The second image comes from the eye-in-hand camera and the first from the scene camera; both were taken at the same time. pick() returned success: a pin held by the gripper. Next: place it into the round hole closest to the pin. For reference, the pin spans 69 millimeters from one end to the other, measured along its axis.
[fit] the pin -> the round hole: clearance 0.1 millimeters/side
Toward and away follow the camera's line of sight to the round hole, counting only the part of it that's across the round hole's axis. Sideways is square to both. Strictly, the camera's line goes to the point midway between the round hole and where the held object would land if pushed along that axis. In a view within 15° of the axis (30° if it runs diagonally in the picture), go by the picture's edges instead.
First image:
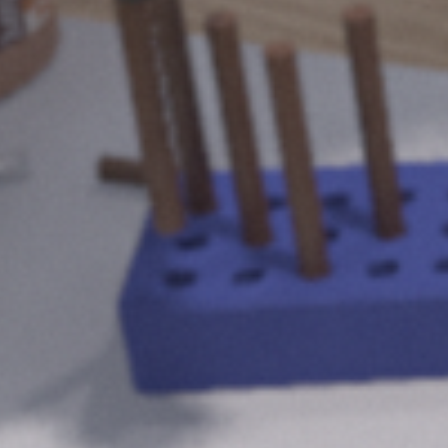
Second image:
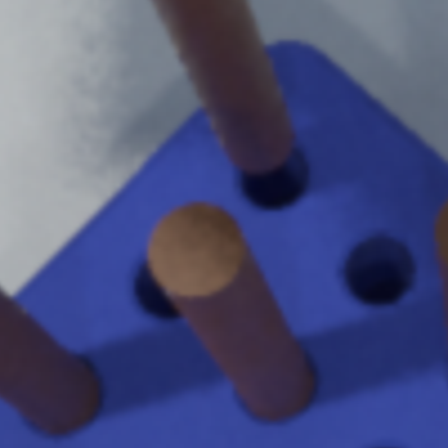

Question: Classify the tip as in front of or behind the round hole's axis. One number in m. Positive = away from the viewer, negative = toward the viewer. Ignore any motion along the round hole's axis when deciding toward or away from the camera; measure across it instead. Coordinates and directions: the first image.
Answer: 0.000
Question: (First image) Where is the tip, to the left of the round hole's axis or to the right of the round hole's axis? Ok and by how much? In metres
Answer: 0.000 m
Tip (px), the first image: x=170, y=225
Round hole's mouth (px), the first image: x=180, y=277
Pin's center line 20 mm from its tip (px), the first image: x=154, y=136
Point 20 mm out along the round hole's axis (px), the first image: x=163, y=190
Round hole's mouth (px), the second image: x=273, y=174
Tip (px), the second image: x=258, y=136
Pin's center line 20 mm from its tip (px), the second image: x=228, y=65
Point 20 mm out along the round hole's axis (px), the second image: x=248, y=109
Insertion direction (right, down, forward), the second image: [-0.03, 0.40, 0.92]
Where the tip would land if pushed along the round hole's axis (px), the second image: x=273, y=174
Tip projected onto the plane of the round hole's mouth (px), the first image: x=180, y=278
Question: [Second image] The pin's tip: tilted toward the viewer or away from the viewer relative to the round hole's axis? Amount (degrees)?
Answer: 0 degrees
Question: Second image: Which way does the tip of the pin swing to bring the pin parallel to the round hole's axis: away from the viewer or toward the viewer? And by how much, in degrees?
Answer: 0 degrees
